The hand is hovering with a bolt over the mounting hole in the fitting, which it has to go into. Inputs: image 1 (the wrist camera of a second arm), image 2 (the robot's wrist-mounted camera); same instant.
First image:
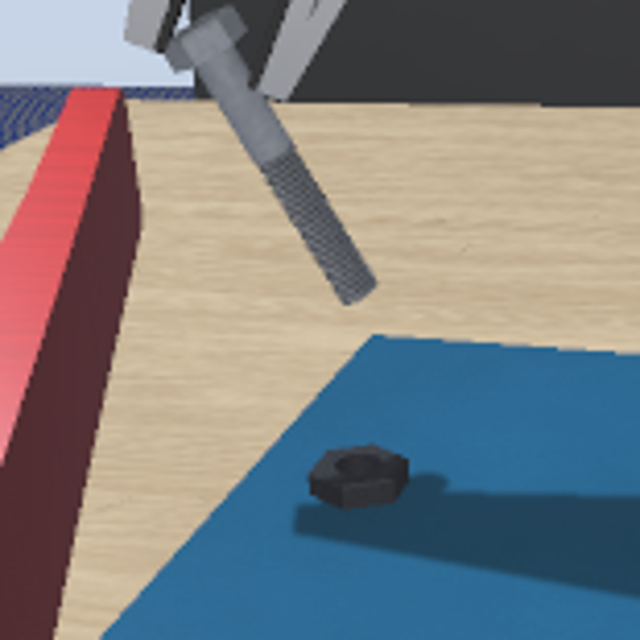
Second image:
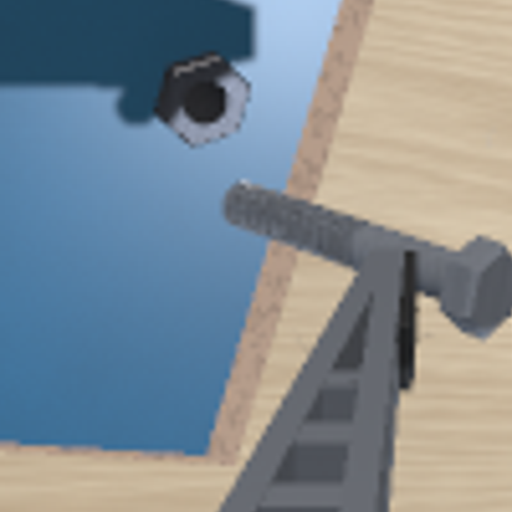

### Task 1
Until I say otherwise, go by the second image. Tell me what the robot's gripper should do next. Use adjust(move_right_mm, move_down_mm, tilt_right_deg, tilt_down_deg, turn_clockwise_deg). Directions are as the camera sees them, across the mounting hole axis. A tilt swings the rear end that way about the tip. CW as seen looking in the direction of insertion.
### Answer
adjust(1.3, -6.3, -27, 1, 0)
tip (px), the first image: (360, 293)
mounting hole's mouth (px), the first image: (358, 464)
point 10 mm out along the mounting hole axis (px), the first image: (355, 395)
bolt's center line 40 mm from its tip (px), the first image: (203, 39)
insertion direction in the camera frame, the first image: [0.04, 0.96, 0.28]
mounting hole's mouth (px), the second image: (206, 103)
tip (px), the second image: (238, 202)
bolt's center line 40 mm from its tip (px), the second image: (481, 287)
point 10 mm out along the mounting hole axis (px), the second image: (223, 125)
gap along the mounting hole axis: 22 mm
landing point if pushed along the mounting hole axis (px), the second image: (199, 145)
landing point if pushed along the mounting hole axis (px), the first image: (368, 444)
